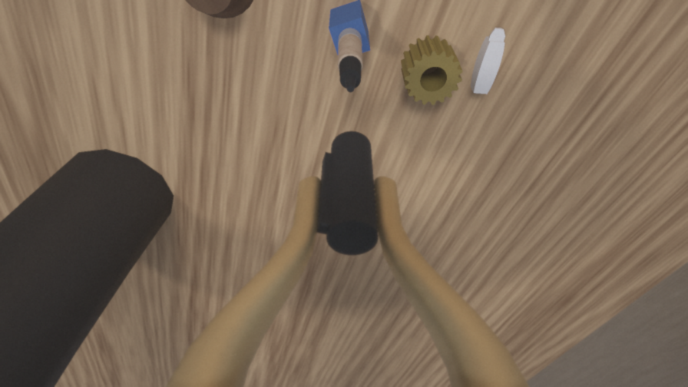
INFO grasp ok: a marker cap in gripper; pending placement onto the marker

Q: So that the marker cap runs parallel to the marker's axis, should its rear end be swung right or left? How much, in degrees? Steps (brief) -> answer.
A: Leading end at (351, 147)
30 mm back along its center line: (351, 213)
If it were straight, that would be at (351, 213)
The difference has a component of 0.0 px right
At about 3.8 px/mm, that's 0.0 / 3.8 = 0.0 mm
Its rear end leans asin(0.0 / 30) = 0° that way
So: 0°

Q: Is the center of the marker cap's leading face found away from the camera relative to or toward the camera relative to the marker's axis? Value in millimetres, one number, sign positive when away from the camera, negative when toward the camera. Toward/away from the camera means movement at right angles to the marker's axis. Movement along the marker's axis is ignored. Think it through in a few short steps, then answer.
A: Leading end at (351, 147), marker at (350, 89)
Gap along the axis ≈ 39.5 mm
Pushed straight on, it lands at (350, 89)
Its miss has a component of 0.0 px away from the camera
Scale that way ≈ 2.35 px/mm
Offset = 0.0 / 2.35 = 0.0 mm
So: 0.0
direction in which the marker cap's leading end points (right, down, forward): [0.00, -0.68, 0.74]
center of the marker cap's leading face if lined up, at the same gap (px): (351, 147)
